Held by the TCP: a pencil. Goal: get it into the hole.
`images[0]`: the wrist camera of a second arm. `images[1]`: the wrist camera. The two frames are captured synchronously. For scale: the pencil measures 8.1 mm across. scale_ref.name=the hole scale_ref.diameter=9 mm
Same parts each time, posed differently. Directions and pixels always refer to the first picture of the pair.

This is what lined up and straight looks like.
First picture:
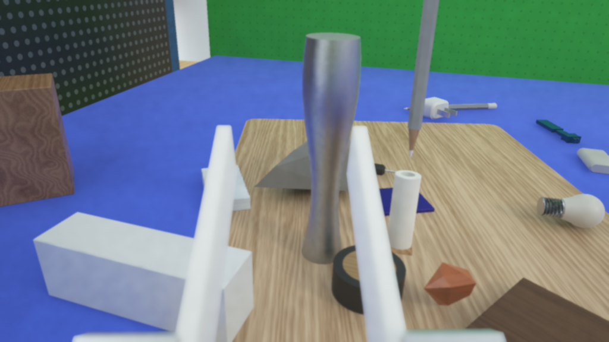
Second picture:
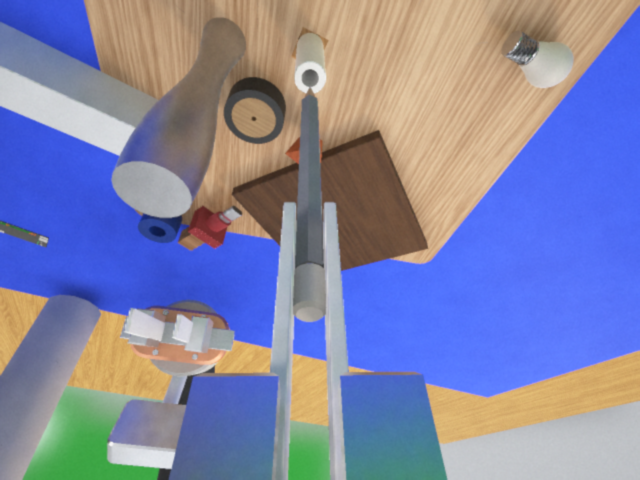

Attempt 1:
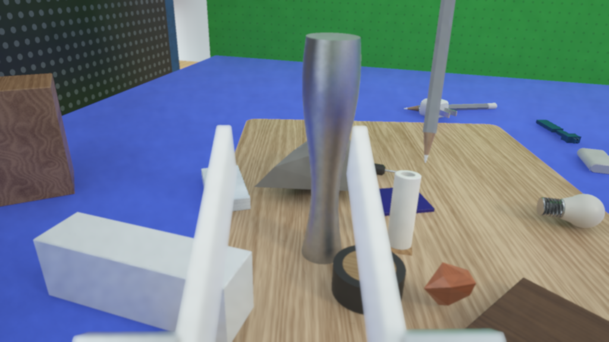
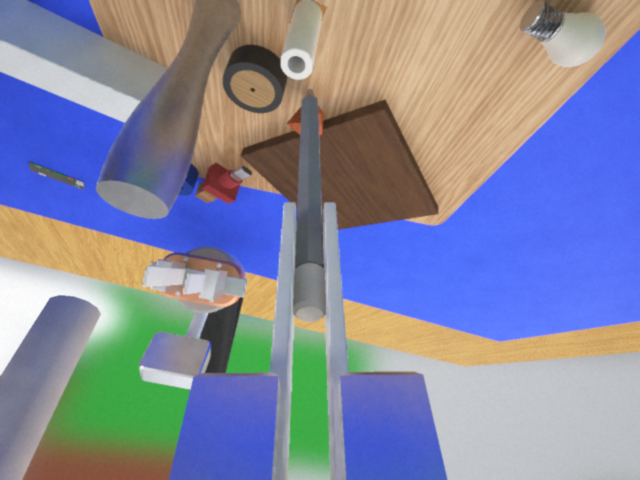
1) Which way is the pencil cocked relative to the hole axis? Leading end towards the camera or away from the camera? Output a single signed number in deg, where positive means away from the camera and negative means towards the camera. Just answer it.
-14

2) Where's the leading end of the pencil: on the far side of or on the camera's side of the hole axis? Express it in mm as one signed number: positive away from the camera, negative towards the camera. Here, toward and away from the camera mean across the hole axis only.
-1.3

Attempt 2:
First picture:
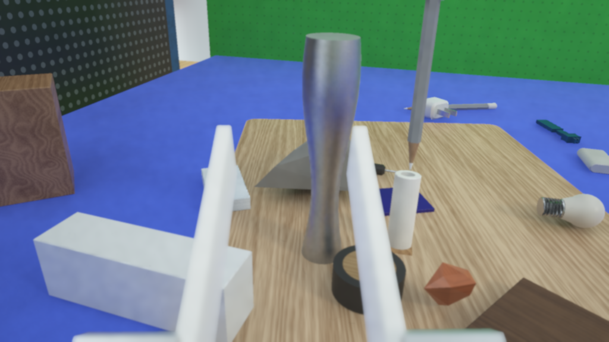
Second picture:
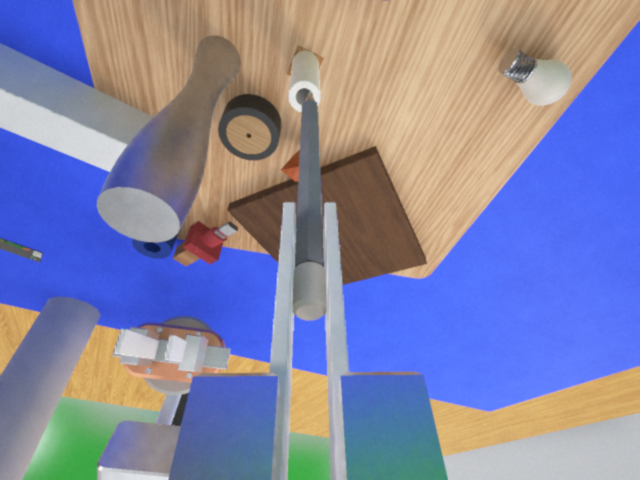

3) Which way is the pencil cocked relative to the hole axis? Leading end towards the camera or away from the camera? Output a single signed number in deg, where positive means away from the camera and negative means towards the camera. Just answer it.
0

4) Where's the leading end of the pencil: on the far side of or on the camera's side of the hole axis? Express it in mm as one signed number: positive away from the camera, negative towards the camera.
4.2

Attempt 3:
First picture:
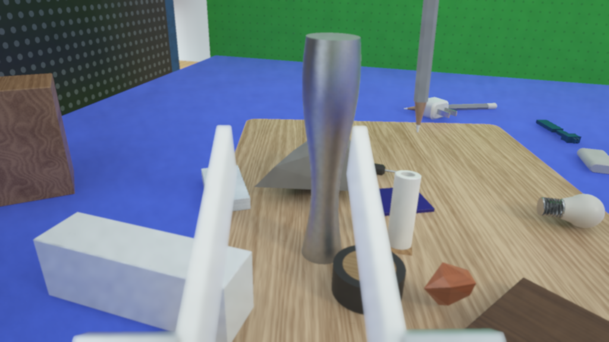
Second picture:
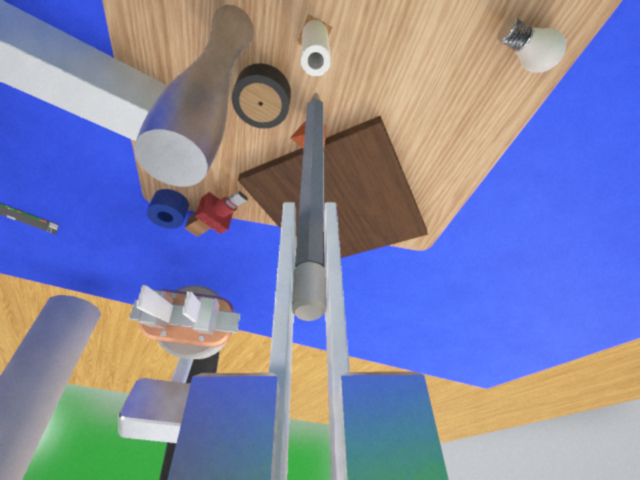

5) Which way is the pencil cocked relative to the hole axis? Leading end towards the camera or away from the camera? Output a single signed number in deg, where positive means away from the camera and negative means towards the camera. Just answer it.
0

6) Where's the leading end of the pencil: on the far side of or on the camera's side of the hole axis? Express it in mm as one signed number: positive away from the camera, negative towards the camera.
-4.4
